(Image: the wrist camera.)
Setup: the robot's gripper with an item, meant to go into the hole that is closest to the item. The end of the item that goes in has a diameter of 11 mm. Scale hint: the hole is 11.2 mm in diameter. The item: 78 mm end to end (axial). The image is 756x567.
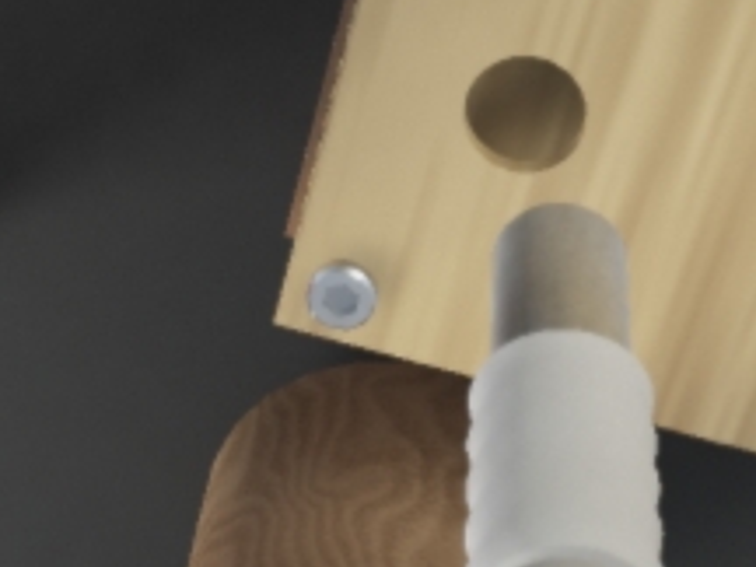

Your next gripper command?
Swing the item's rear end 10 degrees nearer to the camera, pivoting on its tip. Shift the item 3.3 mm to the left and 2.1 mm nearer to the camera. Then slide it straight in.
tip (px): (559, 255)
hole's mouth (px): (525, 115)
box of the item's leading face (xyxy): [496, 202, 622, 306]
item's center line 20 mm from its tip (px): (561, 412)
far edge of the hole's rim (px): (523, 172)
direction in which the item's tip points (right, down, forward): [-0.01, -0.70, 0.71]
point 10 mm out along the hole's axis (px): (523, 159)
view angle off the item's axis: 36 degrees
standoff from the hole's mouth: 24.6 mm
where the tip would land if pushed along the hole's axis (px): (560, 138)
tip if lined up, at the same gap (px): (519, 231)
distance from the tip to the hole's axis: 3.9 mm
